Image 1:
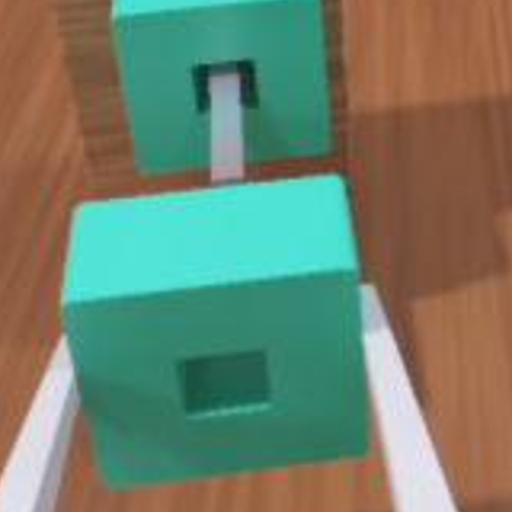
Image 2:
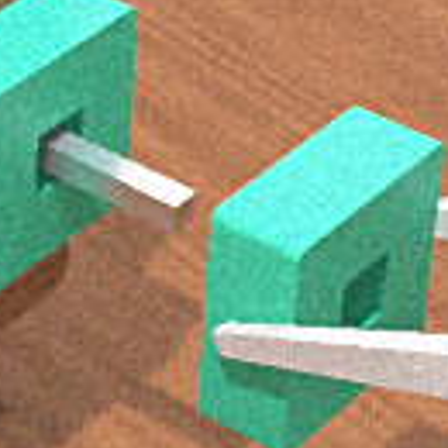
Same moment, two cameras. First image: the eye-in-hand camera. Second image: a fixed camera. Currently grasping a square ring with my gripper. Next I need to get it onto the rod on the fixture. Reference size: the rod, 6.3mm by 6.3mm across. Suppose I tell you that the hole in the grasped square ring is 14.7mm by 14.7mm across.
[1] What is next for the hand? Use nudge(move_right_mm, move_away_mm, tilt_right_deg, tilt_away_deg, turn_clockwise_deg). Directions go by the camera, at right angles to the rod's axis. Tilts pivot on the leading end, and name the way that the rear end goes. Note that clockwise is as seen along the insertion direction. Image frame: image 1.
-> nudge(1.7, 1.1, 0, 0, 0)
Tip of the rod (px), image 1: [228, 190]
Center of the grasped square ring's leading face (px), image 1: [221, 283]
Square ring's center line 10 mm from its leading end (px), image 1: [223, 333]
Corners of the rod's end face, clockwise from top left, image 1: [211, 180], [242, 176], [245, 199], [214, 203]
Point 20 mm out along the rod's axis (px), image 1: [231, 275]
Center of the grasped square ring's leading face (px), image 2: [277, 258]
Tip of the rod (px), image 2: [184, 212]
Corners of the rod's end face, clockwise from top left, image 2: [175, 206], [195, 192], [193, 218], [173, 233]
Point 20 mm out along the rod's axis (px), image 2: [270, 254]
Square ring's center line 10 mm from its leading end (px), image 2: [322, 280]
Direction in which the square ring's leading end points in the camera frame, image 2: [-0.74, -0.34, 0.58]
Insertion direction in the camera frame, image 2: [-0.74, -0.34, 0.58]
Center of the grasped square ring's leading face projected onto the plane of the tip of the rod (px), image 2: [179, 211]
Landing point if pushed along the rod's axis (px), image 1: [219, 186]
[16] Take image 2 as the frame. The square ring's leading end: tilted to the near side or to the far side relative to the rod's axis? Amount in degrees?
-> 0°
